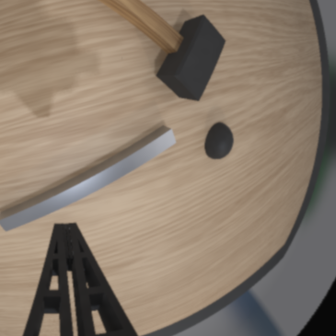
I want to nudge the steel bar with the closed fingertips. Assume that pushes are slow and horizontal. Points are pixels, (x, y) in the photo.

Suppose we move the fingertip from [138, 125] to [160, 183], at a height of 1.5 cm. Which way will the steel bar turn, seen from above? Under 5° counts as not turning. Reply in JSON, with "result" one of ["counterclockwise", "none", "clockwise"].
{"result": "clockwise"}

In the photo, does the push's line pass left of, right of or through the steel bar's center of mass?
Right of it
